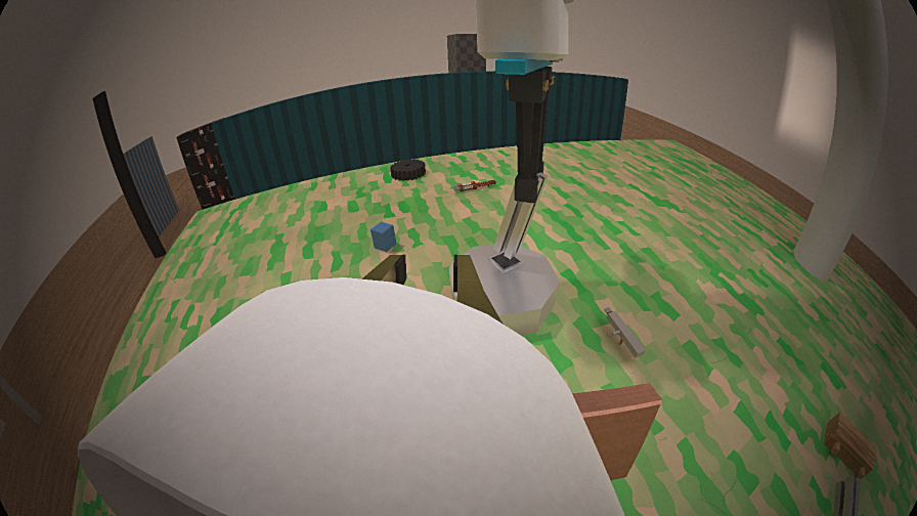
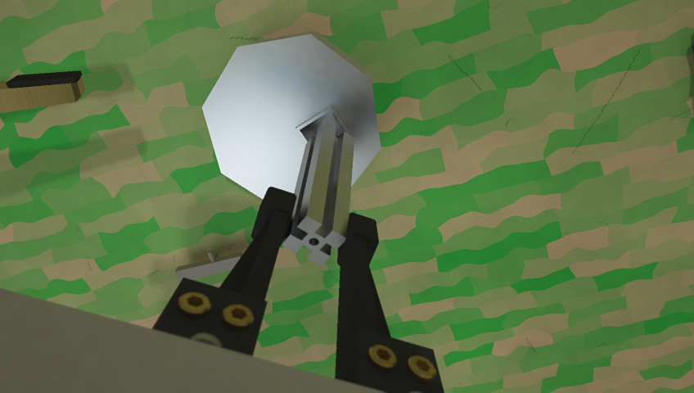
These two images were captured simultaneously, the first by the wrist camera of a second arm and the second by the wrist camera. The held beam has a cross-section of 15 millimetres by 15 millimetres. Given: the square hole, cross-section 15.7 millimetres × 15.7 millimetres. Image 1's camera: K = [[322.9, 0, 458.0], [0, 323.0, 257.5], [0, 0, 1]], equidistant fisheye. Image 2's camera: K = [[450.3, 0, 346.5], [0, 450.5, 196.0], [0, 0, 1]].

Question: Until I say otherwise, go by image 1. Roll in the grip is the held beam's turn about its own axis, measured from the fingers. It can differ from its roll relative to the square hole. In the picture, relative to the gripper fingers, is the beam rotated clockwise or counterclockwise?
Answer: It's rotated clockwise.
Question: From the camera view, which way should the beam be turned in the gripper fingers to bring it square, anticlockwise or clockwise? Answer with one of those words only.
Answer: anticlockwise
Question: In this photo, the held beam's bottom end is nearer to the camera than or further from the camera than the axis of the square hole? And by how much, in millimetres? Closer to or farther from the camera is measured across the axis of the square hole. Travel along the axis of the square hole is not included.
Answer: 3.0 mm further
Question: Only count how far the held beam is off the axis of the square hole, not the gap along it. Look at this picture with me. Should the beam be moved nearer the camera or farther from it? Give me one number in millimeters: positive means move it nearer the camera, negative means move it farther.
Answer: +3.0 mm
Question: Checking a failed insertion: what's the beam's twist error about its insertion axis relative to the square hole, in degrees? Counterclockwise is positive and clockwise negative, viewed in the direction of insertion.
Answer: 22°
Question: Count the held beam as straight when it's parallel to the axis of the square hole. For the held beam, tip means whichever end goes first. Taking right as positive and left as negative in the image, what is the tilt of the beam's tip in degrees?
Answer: -13°
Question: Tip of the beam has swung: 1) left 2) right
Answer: 1
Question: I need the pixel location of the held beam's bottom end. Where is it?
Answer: [506, 249]
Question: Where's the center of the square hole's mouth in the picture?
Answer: [505, 259]
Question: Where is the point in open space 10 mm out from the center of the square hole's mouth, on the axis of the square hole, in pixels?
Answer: [506, 248]
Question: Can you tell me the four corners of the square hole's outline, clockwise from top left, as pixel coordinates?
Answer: [491, 257], [507, 251], [520, 261], [503, 269]
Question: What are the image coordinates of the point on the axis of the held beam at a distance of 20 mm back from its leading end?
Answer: [514, 227]
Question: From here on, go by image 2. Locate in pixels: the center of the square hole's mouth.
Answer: [324, 135]
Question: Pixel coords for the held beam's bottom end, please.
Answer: [330, 141]
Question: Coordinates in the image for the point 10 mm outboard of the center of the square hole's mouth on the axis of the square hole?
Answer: [322, 142]
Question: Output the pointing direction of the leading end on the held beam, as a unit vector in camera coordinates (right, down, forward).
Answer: [0.05, -0.60, 0.80]
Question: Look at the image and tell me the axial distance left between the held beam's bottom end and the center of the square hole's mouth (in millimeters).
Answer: 6.9
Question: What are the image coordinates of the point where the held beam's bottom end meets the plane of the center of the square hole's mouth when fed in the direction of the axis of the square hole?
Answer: [330, 136]
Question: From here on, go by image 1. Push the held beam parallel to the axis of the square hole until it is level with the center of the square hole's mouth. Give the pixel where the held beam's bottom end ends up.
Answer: [506, 257]
